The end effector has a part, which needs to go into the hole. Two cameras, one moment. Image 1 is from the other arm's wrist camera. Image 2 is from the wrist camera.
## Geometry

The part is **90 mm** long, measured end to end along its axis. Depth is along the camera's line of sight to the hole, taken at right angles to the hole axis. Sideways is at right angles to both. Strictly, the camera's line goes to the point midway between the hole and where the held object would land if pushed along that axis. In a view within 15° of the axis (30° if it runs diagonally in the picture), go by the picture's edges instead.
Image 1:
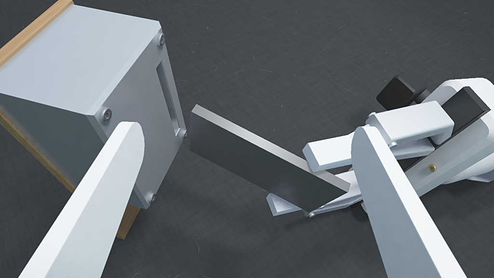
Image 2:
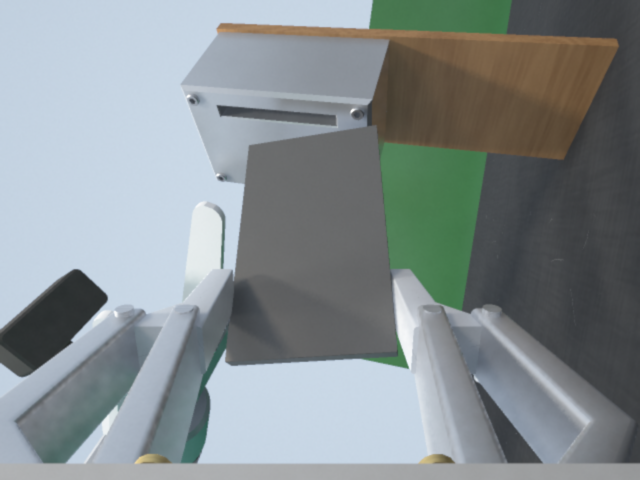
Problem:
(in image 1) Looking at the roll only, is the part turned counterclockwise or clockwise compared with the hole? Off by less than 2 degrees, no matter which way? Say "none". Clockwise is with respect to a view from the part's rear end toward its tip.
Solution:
counterclockwise
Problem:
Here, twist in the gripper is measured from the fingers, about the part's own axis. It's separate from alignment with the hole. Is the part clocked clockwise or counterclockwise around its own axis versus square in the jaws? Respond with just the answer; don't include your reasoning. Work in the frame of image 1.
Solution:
counterclockwise
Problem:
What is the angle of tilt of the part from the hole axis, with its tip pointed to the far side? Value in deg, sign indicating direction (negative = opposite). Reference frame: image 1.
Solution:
-7
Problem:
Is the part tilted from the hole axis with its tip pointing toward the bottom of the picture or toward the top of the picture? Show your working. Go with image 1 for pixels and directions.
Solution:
Tip at (192, 130)
50 mm back along its center line: (267, 168)
If it were straight, that would be at (274, 150)
The difference has a component of 20.2 px toward the bottom of the picture
At about 1.73 px/mm, that's 20.2 / 1.73 = 11.7 mm
Its rear end leans asin(11.7 / 50) = 14° that way, so its tip points toward the top of the picture
Final answer: up
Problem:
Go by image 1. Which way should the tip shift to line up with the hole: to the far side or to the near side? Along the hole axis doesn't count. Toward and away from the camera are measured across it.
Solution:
near side
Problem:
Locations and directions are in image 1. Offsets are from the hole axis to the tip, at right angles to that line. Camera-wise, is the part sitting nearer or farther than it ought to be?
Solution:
farther
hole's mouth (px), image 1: (169, 102)
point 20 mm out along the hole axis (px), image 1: (203, 110)
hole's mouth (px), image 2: (276, 116)
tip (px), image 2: (312, 139)
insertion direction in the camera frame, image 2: [0.24, -0.78, 0.57]
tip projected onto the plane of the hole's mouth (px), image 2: (318, 122)
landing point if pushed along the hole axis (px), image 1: (175, 125)
